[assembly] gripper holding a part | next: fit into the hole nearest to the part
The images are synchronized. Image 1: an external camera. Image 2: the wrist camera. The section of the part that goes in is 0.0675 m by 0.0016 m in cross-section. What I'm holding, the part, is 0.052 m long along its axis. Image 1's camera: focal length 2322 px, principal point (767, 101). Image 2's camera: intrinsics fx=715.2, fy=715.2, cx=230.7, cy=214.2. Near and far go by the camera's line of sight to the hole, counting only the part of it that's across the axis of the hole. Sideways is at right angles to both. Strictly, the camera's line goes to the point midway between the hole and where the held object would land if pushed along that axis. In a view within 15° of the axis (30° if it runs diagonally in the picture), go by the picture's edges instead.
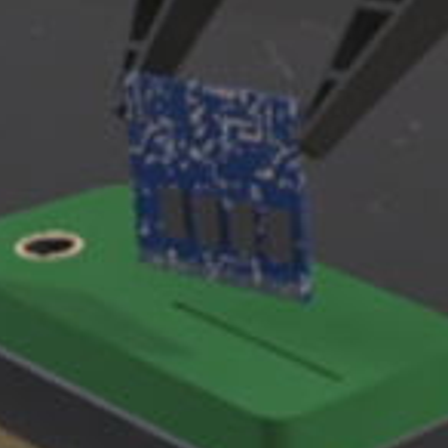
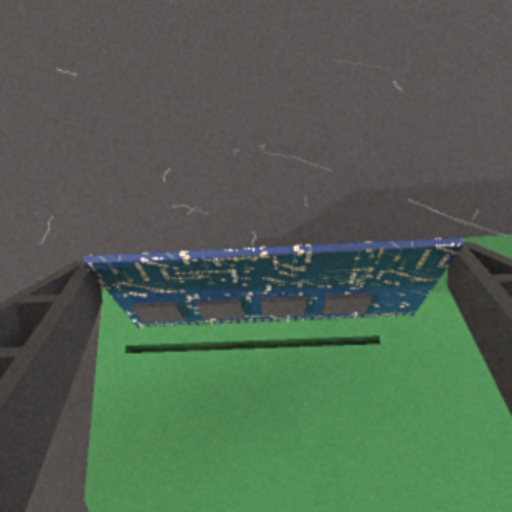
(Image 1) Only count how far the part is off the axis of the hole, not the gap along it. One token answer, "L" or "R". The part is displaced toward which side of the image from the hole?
L
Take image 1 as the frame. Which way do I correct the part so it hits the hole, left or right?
right
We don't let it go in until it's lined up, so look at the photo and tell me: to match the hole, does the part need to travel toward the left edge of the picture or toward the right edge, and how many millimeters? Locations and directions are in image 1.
Toward the right edge, 7.3 mm
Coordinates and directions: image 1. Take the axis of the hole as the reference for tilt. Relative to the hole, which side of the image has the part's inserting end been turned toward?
Right
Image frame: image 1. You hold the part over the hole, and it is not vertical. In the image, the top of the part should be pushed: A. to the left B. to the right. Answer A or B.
B
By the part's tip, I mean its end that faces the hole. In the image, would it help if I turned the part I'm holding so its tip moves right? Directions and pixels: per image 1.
No
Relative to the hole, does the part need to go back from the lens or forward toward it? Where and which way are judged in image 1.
Forward toward the lens, 5.5 mm.
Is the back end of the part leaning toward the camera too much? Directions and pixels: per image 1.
No
